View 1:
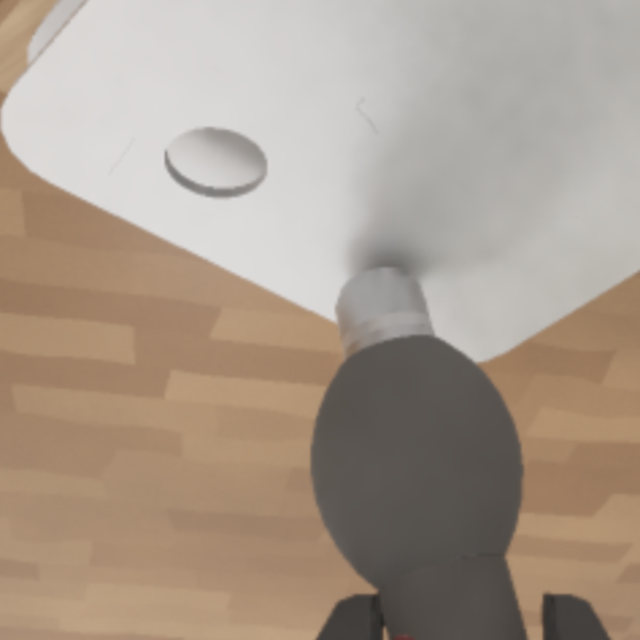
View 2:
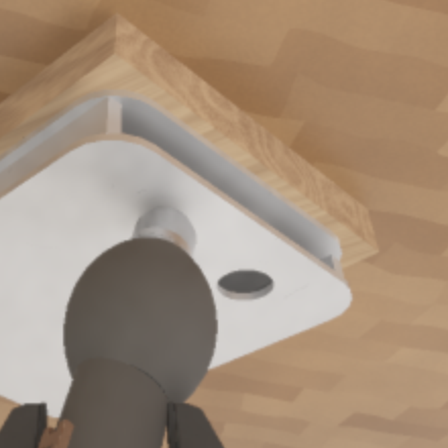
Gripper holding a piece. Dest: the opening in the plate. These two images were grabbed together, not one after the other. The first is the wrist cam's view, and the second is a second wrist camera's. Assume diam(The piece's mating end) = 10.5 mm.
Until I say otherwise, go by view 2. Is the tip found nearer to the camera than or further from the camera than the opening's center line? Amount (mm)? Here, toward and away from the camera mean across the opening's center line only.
21.6 mm nearer
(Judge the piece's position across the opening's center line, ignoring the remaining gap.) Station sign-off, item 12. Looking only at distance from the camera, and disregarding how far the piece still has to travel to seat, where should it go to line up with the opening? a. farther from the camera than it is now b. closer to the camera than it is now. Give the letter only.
a
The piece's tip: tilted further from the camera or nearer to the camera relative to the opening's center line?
further
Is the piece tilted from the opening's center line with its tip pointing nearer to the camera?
no
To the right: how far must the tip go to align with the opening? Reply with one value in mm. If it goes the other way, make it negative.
12.9
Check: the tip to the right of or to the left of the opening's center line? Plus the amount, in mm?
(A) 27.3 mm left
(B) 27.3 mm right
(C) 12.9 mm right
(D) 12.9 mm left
D
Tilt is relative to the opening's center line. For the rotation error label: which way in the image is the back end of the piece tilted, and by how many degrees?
Left, 11.1°
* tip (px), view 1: x=375, y=285
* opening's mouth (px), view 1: x=216, y=164
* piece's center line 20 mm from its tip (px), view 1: x=414, y=451
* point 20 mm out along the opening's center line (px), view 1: x=185, y=323
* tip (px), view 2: x=168, y=225
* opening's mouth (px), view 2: x=245, y=285
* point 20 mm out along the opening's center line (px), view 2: x=256, y=393
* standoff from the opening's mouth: 1.4 mm
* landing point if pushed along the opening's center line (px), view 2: x=167, y=219
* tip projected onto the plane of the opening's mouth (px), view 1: x=375, y=276
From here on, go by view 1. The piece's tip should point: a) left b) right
b
